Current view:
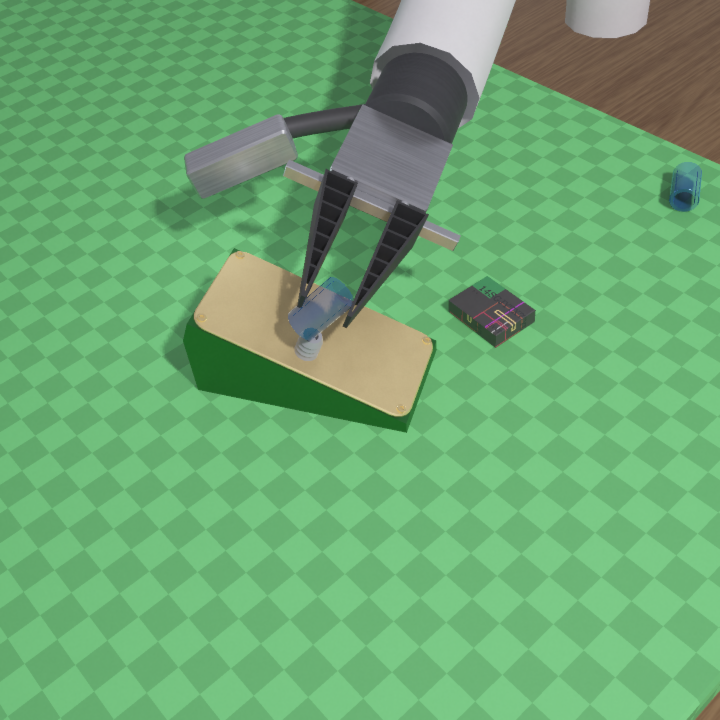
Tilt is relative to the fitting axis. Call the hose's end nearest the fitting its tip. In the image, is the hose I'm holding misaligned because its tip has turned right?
No

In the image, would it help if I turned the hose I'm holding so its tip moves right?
Yes

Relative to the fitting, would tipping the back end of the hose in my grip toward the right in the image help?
No

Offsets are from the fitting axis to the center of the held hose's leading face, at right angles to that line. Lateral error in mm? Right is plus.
-8.0 mm

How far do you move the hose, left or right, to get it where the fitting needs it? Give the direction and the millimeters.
8.0 mm right

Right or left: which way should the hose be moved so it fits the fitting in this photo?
right

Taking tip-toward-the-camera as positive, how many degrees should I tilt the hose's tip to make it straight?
-21 degrees

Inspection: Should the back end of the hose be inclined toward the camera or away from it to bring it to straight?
The back end should be inclined 21° toward the camera.
